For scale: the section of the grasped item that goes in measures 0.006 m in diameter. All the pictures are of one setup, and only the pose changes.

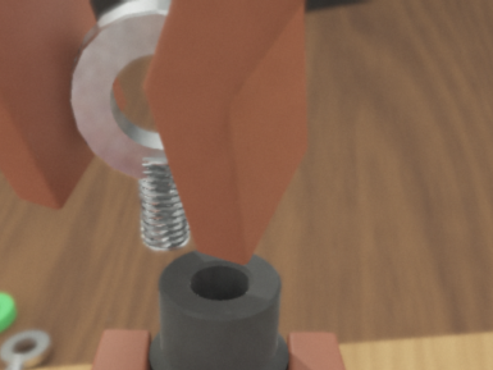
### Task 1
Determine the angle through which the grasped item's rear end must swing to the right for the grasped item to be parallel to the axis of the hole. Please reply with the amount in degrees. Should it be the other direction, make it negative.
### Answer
0
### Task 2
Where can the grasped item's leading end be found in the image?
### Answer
(165, 239)
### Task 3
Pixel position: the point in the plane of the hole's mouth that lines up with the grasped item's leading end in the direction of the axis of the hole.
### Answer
(166, 250)

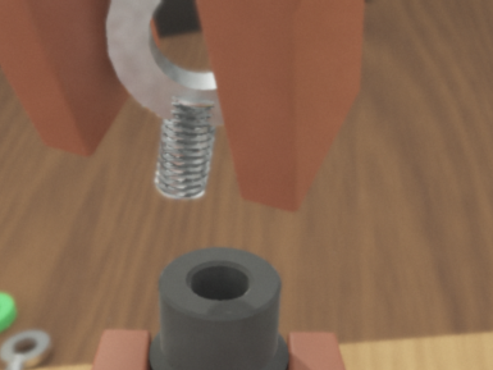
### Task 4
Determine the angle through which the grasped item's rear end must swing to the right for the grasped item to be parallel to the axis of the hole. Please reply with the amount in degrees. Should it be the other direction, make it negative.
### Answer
-8
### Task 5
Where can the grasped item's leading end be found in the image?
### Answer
(180, 187)
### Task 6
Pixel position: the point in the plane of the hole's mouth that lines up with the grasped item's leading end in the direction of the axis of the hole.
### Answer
(181, 262)

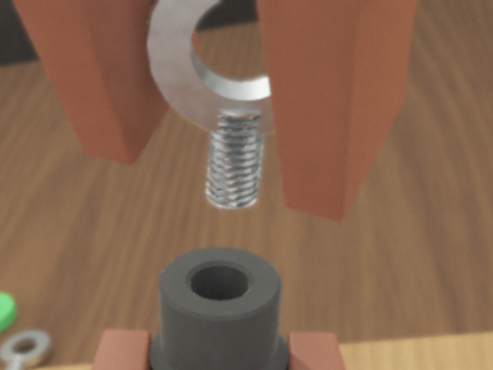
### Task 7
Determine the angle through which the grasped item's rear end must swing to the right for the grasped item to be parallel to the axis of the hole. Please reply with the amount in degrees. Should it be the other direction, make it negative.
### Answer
-3
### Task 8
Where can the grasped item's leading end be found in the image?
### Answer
(231, 196)
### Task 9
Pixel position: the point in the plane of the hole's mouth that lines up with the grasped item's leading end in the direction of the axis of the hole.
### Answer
(229, 268)

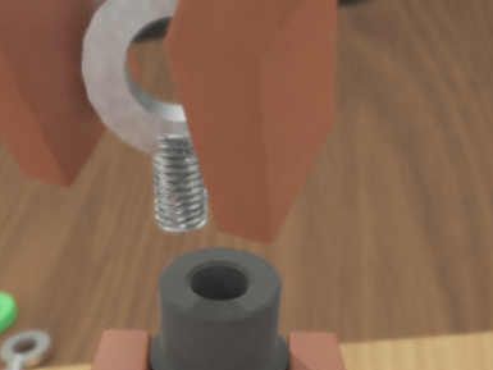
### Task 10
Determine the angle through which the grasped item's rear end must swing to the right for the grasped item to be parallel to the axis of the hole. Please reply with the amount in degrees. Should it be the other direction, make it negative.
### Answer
0
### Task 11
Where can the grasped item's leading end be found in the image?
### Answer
(181, 219)
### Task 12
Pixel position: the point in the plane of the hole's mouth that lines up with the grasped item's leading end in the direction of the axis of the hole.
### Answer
(182, 272)

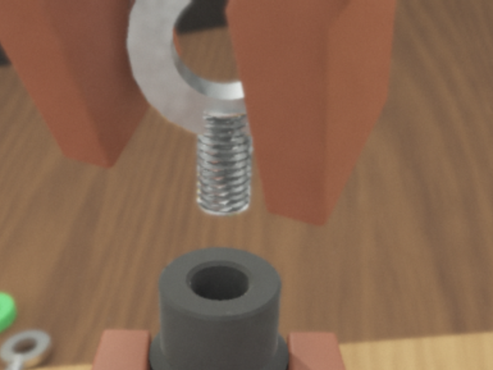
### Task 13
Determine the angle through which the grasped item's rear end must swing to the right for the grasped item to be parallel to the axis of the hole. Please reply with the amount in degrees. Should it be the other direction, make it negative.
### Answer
0
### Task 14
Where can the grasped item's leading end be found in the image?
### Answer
(223, 203)
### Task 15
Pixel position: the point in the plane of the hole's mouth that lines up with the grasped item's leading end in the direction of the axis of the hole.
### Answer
(222, 280)

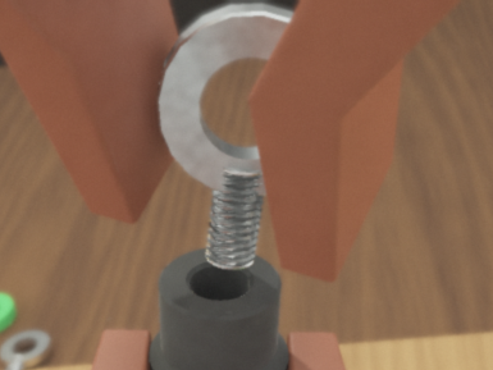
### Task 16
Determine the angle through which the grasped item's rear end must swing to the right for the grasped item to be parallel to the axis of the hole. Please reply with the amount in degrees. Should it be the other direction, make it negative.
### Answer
-6
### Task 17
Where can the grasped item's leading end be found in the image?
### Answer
(229, 258)
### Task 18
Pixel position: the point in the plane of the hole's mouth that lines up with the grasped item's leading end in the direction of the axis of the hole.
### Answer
(229, 275)

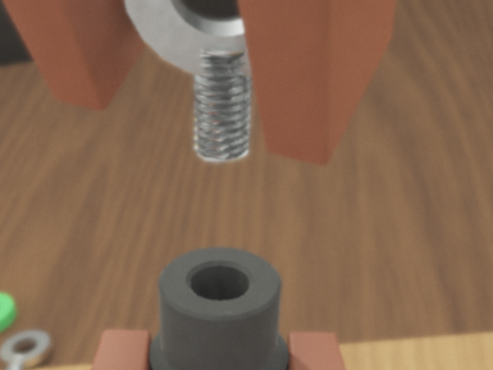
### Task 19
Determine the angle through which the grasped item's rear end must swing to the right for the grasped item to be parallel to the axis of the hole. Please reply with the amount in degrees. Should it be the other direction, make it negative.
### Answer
0
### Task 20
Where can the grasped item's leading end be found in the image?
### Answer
(221, 150)
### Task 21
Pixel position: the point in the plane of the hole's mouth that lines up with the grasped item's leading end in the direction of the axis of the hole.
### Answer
(219, 279)

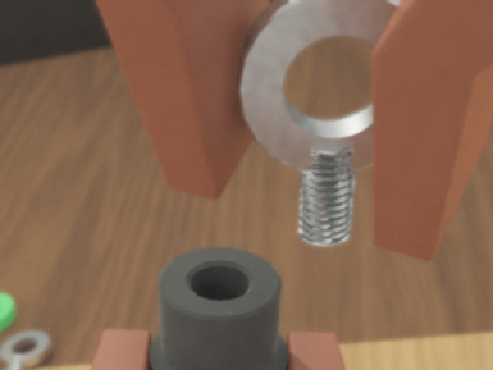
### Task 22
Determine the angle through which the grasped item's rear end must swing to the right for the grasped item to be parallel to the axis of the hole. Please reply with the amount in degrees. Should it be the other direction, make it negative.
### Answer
+1
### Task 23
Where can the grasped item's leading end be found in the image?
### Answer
(323, 233)
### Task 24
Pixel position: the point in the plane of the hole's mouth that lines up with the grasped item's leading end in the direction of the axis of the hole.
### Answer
(319, 277)
